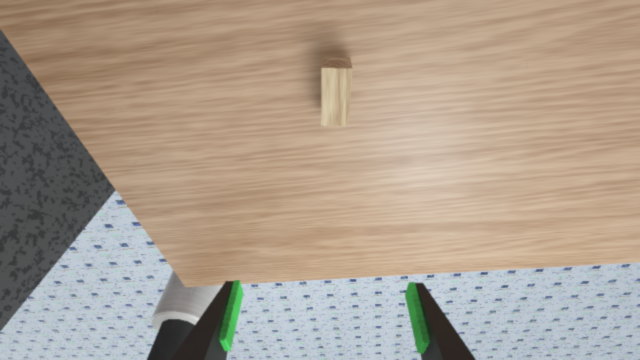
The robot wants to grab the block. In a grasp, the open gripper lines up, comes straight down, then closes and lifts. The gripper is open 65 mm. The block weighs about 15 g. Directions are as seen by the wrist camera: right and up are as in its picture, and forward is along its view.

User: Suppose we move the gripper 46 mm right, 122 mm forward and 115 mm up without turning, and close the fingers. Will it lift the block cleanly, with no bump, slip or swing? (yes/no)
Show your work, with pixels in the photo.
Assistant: Open fingertips: [339, 88] and [420, 89]
Their height above the table: 8 mm
Way in: a finger hits the block at [337, 91].
Answer: no

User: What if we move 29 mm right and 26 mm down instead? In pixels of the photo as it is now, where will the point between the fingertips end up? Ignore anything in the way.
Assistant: [397, 352]

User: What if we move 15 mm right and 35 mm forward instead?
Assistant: [352, 262]
